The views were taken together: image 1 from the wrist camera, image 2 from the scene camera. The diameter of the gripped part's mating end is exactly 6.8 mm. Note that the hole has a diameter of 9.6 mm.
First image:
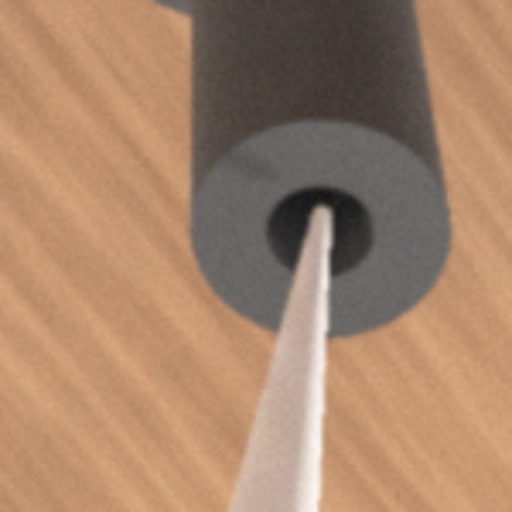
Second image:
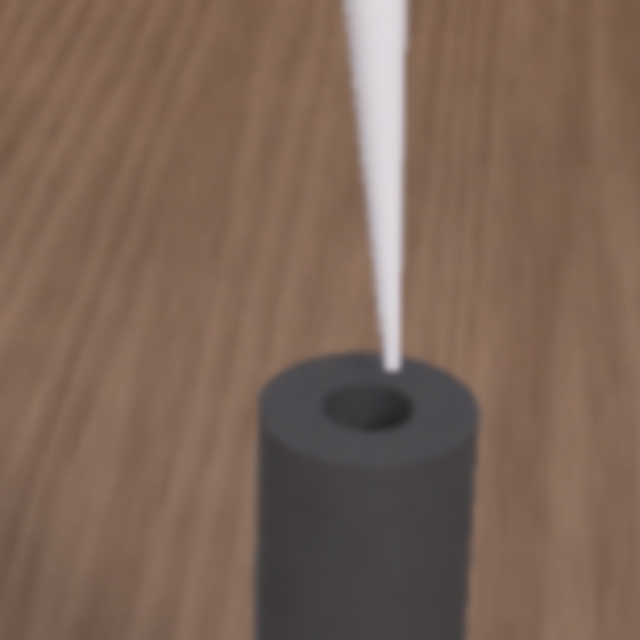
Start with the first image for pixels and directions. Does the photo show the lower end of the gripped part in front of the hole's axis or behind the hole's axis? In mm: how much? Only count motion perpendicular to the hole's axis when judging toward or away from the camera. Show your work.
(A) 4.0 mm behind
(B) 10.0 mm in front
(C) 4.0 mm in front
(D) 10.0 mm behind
The first image: tip at [321, 213], hole at [320, 232]
The second image: tip at [391, 367], hole at [368, 407]
Let g be the gap along the axis, d the offset away from the first image's camera, and s the offset to the right in the first image
s ≈ 0.3 mm
In the first image it looks -1.6 mm out along the axis: 0.56 g + 0.83 d = -1.6
In the second image it looks 4.3 mm out along the axis: 0.86 g - 0.44 d - 0.26 s = 4.3
Solving: g = 3.1 mm, d = -4.0 mm
So: C
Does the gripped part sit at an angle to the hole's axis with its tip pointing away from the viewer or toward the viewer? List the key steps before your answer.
If it were straight, the gripped part would be seen about 33° from end-on
It's seen about 31° from end-on
Its back end leans 33 - 31 = 2° toward the viewer, so its tip points away from the viewer
So: away
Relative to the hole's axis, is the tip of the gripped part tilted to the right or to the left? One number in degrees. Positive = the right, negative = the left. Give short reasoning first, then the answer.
Tip at [321, 213]
30 mm back along its center line: [288, 419]
If it were straight, that would be at [340, 435]
The difference has a component of 49.7 px to the left
At about 13.37 px/mm, that's 49.7 / 13.37 = 3.7 mm
Its back end leans asin(3.7 / 30) = 7° that way, so its tip points to the right
So: 7
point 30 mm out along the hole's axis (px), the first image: [337, 451]
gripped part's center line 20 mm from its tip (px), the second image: [383, 186]
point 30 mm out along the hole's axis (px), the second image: [378, 145]
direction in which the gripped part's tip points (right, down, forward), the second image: [0.07, 0.94, 0.33]
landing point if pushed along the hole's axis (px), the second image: [390, 392]
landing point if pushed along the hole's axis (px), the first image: [320, 194]
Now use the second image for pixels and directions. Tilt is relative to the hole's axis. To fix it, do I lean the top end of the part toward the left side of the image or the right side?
Right side
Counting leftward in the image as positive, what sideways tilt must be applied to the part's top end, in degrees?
-5°
